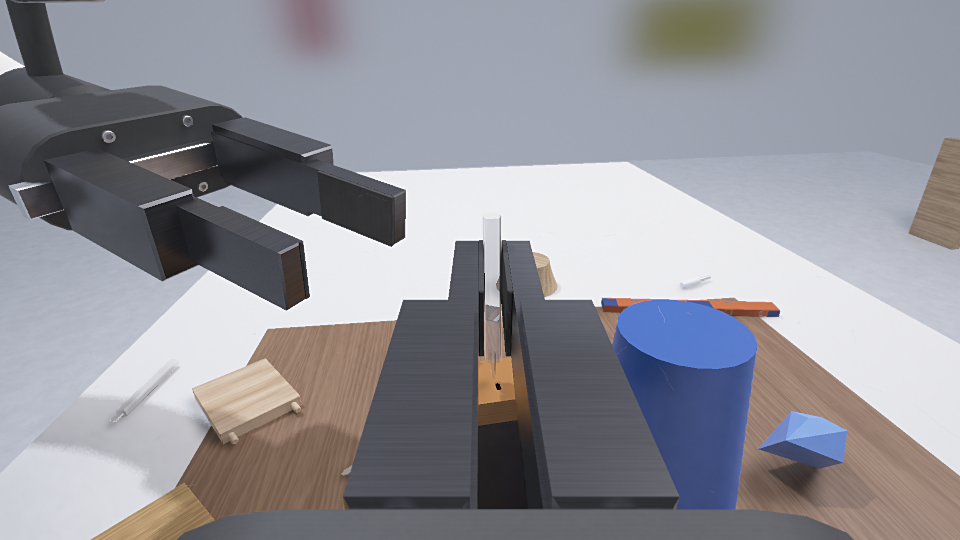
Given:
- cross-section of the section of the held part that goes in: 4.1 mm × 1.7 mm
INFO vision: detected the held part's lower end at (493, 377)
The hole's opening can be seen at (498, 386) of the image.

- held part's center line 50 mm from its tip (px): (492, 262)
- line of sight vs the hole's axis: 52°
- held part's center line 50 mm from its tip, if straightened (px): (492, 262)
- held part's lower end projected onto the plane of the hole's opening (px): (493, 382)

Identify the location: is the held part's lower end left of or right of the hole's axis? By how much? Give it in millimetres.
left, 2.0 mm

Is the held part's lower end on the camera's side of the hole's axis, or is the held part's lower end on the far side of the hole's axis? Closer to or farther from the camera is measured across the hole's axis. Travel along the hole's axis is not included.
far side

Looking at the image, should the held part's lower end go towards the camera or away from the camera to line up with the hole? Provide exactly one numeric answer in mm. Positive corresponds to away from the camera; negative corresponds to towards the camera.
-2.7

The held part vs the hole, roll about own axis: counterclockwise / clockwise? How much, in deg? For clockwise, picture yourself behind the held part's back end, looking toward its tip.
Can't tell exactly from this view: somewhere between 31° clockwise and 5° counterclockwise. I'd look again from closer, or from another side.

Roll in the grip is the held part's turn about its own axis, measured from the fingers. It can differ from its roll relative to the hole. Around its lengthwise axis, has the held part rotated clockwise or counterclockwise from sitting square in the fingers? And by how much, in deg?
Hard to tell from this view: somewhere between 18° clockwise and 17° counterclockwise. A closer look or another angle would help.

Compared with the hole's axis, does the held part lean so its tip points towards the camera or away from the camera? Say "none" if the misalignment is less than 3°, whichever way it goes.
none
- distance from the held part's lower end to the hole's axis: 3.4 mm
